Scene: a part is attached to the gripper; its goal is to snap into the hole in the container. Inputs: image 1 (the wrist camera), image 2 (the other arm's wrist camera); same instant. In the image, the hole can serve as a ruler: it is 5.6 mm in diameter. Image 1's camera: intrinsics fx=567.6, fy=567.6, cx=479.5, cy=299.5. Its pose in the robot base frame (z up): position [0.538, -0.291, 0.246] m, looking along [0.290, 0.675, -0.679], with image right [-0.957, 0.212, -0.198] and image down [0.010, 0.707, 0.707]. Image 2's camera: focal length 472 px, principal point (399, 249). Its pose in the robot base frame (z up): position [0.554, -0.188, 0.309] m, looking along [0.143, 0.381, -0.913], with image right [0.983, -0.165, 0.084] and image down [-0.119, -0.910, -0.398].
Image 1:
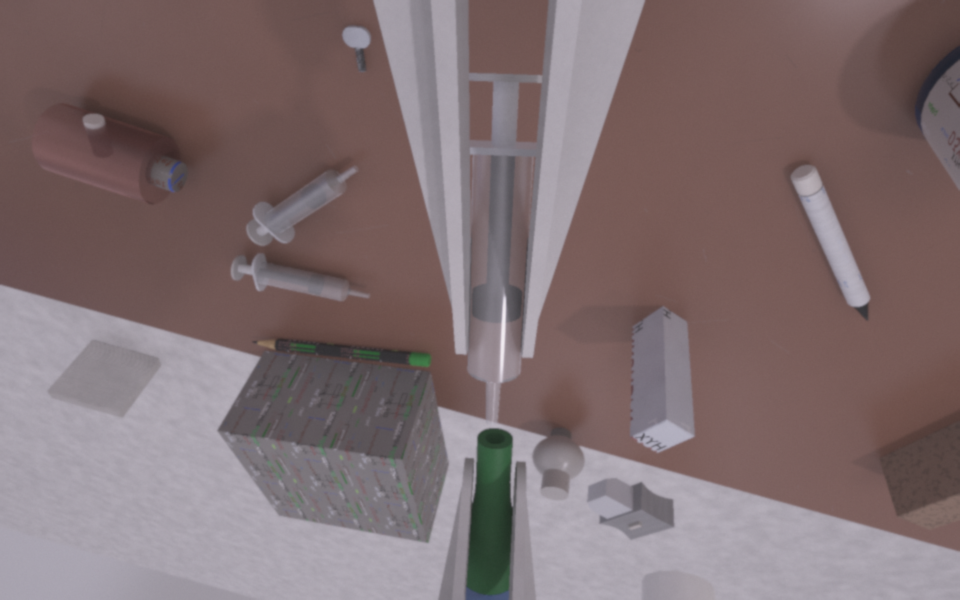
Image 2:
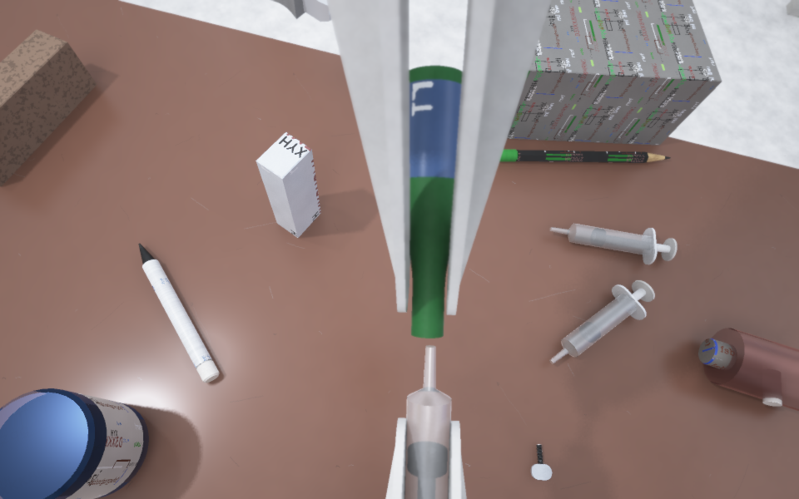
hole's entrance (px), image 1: (495, 438)
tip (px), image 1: (491, 422)
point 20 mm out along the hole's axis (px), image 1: (498, 374)
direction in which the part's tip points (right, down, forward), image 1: [-0.03, 0.93, 0.36]
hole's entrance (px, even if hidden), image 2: (427, 335)
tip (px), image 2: (430, 346)
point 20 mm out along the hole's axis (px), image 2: (425, 399)
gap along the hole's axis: 3.9 mm
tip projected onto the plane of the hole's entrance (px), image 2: (431, 334)
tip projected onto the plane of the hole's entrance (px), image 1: (491, 434)

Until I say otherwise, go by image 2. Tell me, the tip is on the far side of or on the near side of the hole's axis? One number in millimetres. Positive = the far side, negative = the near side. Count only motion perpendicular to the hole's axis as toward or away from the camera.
1.9

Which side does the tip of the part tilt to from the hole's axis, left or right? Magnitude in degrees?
0.0 degrees

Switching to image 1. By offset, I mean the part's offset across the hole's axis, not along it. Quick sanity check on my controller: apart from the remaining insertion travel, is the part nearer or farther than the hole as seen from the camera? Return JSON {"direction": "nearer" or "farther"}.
{"direction": "farther"}
